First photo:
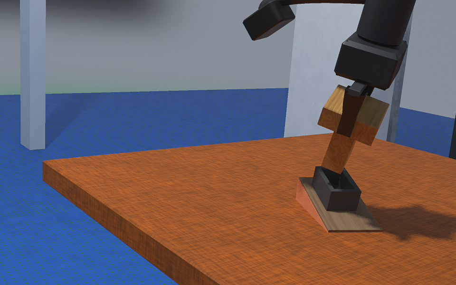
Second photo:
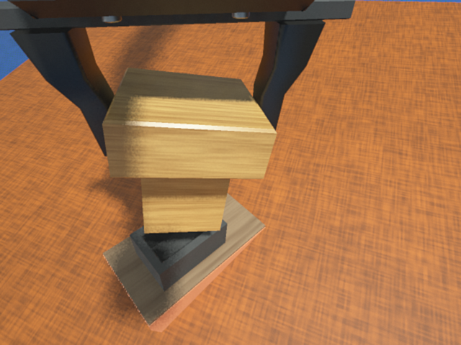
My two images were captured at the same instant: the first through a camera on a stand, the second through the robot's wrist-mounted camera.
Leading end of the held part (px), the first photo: x=335, y=160
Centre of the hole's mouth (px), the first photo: x=337, y=178
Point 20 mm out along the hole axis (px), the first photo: x=341, y=162
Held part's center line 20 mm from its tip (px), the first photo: x=341, y=146
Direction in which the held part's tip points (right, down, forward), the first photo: [-0.19, 0.79, 0.58]
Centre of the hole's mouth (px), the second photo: x=179, y=229
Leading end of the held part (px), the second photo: x=182, y=216
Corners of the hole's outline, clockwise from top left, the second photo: x=141, y=235, x=194, y=202, x=215, y=222, x=162, y=261
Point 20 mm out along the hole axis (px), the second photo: x=177, y=210
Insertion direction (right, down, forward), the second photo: [-0.06, 0.70, 0.71]
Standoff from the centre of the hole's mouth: 21.9 mm
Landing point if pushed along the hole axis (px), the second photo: x=184, y=236
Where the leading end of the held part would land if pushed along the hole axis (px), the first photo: x=331, y=178

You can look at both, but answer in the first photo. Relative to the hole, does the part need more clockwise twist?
No.

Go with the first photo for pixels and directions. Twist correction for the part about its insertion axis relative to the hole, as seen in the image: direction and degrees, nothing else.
counterclockwise 34°

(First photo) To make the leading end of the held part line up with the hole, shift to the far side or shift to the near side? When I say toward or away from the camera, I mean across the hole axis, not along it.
Far side

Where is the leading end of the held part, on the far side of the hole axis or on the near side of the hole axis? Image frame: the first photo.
Near side

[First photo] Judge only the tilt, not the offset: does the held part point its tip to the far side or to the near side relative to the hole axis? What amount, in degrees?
8° to the far side

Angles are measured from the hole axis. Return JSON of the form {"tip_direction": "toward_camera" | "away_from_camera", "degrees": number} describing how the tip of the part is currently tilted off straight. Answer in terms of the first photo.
{"tip_direction": "away_from_camera", "degrees": 8}

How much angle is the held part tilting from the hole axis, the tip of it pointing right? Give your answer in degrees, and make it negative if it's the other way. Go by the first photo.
-6

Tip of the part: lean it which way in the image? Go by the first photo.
Right
